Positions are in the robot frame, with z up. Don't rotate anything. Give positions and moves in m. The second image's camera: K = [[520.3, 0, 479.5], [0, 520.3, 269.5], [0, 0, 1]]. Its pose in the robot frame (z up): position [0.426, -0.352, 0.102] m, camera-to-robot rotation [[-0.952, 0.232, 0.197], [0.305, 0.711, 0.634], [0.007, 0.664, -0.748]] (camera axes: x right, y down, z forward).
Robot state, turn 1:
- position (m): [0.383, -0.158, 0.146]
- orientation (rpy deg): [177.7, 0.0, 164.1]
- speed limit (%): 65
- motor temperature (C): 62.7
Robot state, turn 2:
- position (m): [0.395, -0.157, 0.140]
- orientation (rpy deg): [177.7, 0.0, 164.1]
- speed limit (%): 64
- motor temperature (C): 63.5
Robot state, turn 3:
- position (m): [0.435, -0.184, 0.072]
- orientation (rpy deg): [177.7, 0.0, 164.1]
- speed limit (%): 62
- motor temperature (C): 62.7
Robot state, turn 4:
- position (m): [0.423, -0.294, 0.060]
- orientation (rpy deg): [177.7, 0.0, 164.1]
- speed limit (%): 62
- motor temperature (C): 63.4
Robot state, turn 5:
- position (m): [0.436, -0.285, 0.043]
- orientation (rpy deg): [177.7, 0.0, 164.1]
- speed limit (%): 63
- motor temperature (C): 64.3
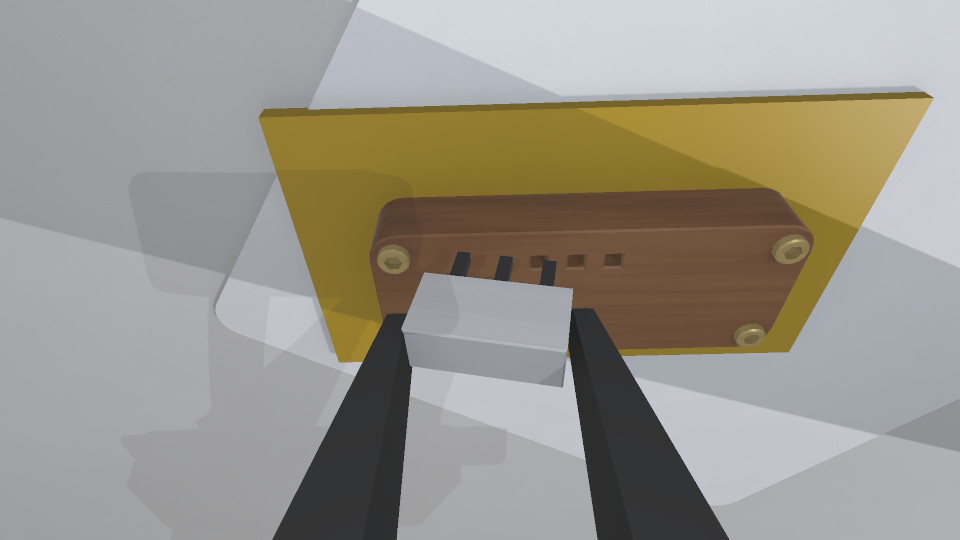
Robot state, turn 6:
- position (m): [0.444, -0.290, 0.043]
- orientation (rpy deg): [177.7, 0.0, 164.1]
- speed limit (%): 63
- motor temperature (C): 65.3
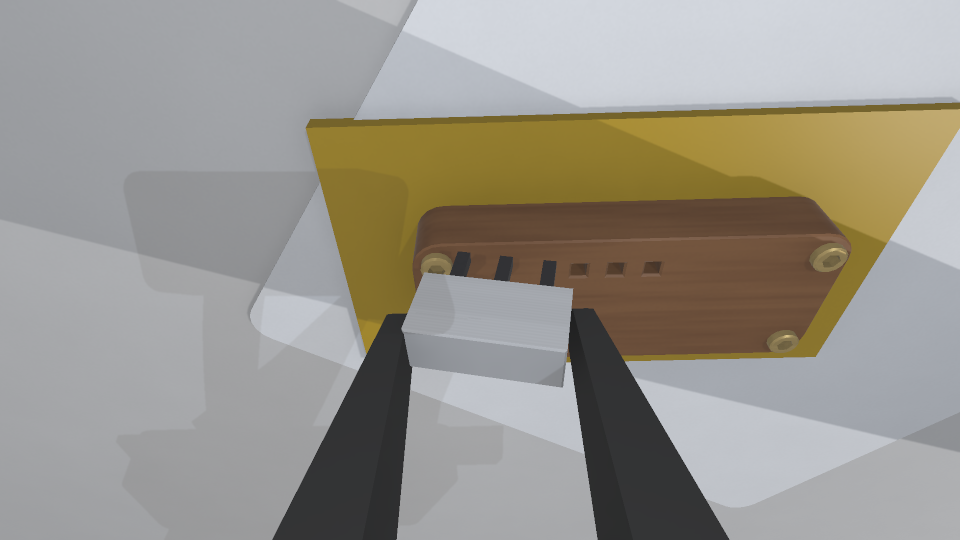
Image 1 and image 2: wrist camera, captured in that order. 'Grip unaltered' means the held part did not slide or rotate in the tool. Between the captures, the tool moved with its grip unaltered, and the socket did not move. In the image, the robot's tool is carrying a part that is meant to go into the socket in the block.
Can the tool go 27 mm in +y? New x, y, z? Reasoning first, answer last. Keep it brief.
Now at [0.444, -0.290, 0.043]
Move by [0.000, 0.027, 0.000]
x: 0.444 + 0.000 = 0.444
y: -0.290 + 0.027 = -0.263
z: 0.043 + 0.000 = 0.043
Final answer: [0.444, -0.263, 0.043]
